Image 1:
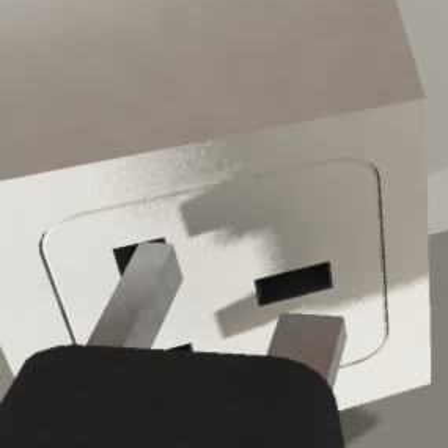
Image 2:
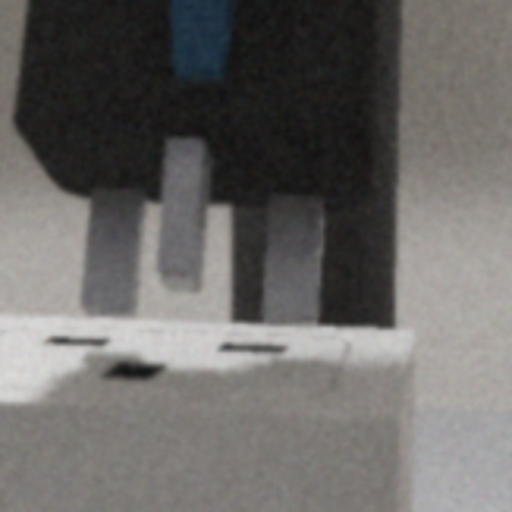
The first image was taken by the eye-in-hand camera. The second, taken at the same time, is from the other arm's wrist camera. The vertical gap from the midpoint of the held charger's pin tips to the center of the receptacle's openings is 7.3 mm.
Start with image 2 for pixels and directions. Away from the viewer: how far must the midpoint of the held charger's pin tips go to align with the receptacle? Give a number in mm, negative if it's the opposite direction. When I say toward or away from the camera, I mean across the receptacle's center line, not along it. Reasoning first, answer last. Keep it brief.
Image 2: leading end at (187, 301), receptacle at (148, 358)
Image 1: leading end at (255, 318), receptacle at (236, 298)
Let g be the gap along the axis, d the offset away from image 2's camera, and s the offset to the right in image 2
s ≈ 4.5 mm
In image 2 it looks 6.5 mm out along the axis: 0.98 g + 0.18 d = 6.5
In image 1 it looks 2.2 mm across the axis (right is positive): -0.96 d - 0.28 s = 2.2
Solving: g = 7.3 mm, d = -3.6 mm
Answer: +3.6
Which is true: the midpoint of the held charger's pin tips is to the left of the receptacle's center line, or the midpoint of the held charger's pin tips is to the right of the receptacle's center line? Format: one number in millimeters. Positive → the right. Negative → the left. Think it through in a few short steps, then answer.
Leading end at (187, 301), receptacle at (148, 358)
Gap along the axis ≈ 7.3 mm
Pushed straight in, it lands at (187, 364)
Its miss has a component of 39.3 px to the right
Scale that way ≈ 8.68 px/mm
Offset = 39.3 / 8.68 = 4.5 mm
Answer: +4.5
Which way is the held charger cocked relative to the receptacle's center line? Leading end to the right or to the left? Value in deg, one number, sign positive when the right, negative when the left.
-4
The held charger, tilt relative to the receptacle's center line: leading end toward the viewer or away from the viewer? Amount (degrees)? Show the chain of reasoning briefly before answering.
If it were straight, the held charger would be seen about 82° from end-on
It's seen about 103° from end-on
Its rear end leans 103 - 82 = 21° away from the viewer, so its leading end points toward the viewer
Answer: Toward, 21 degrees
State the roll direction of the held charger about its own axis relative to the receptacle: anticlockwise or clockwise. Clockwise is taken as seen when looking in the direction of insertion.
Anticlockwise
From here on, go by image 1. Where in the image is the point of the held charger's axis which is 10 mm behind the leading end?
(226, 398)
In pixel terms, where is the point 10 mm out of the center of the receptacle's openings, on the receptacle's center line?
(239, 368)
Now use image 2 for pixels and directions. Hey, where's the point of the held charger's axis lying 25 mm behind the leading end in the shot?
(204, 96)
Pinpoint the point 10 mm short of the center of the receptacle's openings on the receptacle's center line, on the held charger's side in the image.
(148, 273)
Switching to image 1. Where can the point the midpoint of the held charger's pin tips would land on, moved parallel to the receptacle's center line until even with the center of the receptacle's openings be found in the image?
(252, 269)
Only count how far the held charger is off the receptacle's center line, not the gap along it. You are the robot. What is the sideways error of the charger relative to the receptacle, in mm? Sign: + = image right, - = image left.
+2.2 mm
